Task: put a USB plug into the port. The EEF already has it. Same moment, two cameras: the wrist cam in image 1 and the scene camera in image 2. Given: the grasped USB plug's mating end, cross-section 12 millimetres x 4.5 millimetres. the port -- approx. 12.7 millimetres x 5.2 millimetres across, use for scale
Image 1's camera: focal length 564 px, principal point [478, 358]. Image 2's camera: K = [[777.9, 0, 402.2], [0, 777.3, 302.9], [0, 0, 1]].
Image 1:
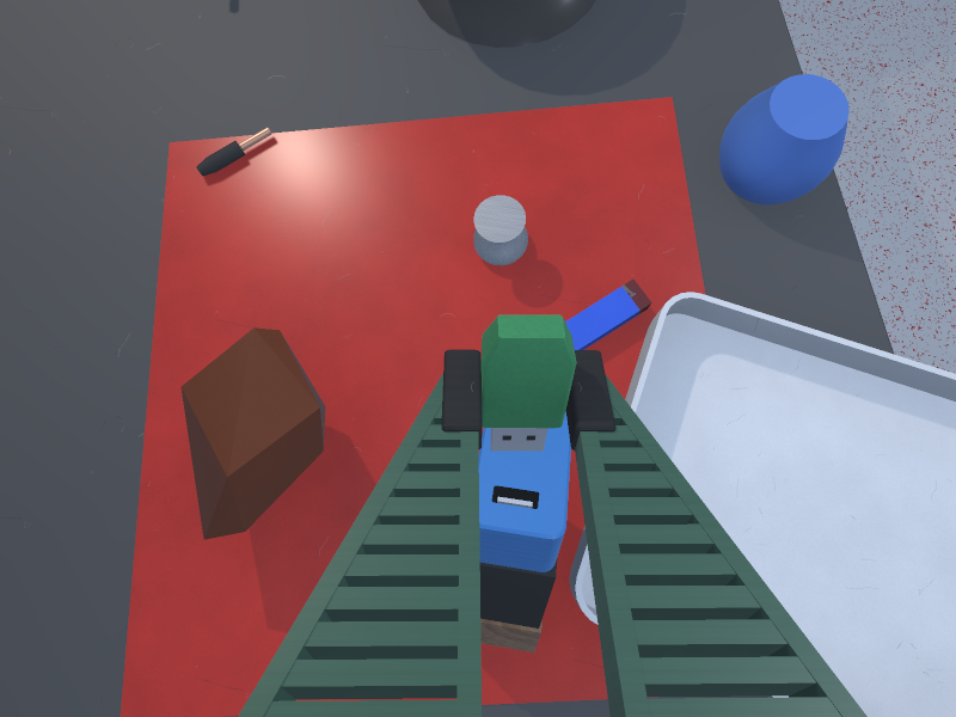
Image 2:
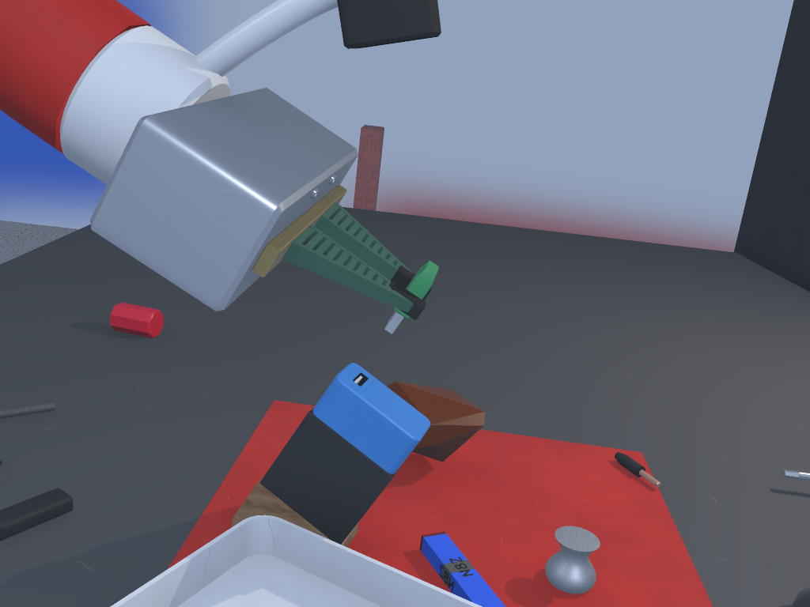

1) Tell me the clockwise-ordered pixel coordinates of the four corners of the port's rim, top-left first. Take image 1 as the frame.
[494, 485], [539, 492], [537, 509], [491, 502]

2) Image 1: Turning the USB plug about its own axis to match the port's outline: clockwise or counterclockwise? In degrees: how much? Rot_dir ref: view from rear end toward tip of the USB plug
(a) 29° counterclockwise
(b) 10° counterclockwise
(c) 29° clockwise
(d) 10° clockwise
d

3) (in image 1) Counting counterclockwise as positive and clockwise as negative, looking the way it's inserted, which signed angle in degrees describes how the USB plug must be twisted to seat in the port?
-10°

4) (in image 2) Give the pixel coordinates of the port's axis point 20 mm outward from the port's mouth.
[381, 350]

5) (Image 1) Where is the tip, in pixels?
[516, 443]

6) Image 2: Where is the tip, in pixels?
[390, 327]

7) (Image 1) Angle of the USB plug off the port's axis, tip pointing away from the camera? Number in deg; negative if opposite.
0

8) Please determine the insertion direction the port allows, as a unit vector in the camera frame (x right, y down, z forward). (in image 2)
[-0.54, 0.76, 0.36]

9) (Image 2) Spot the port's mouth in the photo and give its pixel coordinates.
[360, 379]

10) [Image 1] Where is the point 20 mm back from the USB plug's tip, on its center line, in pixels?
[523, 389]

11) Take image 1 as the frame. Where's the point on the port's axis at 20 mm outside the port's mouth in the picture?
[520, 459]

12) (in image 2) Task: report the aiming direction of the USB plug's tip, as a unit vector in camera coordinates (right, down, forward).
[-0.54, 0.76, 0.36]

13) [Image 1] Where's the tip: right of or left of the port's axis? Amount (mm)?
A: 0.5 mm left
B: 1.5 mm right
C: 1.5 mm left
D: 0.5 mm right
C

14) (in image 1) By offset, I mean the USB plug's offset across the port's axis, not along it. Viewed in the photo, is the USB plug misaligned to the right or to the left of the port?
Left

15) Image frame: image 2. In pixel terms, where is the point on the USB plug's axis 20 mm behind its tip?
[412, 296]

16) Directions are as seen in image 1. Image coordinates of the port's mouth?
[515, 497]

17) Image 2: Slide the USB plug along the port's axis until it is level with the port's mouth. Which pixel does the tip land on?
[356, 374]

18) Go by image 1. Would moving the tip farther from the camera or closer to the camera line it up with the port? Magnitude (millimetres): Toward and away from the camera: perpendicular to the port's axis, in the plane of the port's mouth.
3.1 mm farther

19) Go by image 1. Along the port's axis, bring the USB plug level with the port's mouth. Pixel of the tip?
[508, 506]

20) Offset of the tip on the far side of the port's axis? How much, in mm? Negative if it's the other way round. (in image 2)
1.8

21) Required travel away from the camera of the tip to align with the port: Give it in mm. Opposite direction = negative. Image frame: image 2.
-1.8
